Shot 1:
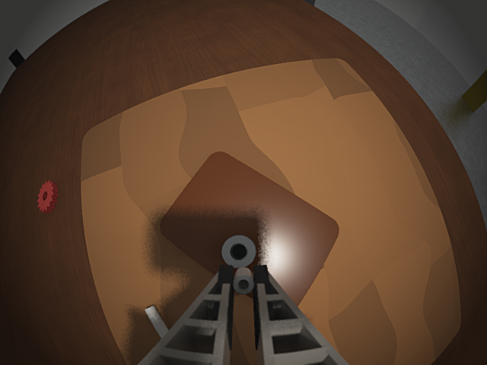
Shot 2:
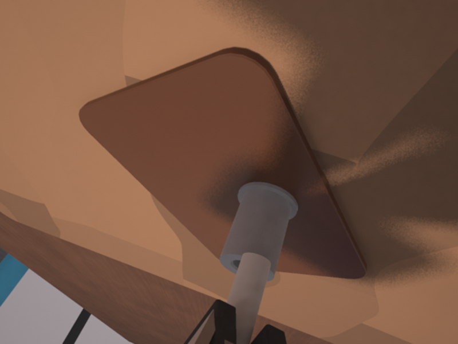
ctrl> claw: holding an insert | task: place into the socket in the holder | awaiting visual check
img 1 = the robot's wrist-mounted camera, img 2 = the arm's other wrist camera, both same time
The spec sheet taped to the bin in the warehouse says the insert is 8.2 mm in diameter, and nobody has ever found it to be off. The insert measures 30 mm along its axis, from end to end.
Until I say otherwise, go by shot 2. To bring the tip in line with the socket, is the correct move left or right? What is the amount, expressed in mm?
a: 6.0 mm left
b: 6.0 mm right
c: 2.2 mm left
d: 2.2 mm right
c
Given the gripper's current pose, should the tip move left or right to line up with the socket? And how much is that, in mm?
Left, 2.2 mm
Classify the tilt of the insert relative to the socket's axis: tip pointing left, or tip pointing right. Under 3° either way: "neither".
neither
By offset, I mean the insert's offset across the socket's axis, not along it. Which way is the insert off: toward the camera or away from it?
Toward the camera, 12.4 mm.
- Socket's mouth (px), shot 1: [238, 251]
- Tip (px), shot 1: [243, 274]
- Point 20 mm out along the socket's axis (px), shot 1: [237, 252]
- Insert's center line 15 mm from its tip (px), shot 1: [243, 278]
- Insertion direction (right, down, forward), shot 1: [0.00, 0.33, 0.94]
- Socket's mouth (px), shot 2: [246, 268]
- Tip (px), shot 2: [256, 260]
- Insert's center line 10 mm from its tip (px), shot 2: [245, 295]
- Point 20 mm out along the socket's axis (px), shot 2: [224, 336]
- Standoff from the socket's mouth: 1.3 mm
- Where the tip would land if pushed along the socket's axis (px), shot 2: [257, 255]
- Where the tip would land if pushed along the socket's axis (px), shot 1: [243, 274]
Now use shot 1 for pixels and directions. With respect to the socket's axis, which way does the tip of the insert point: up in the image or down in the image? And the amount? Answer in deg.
0°
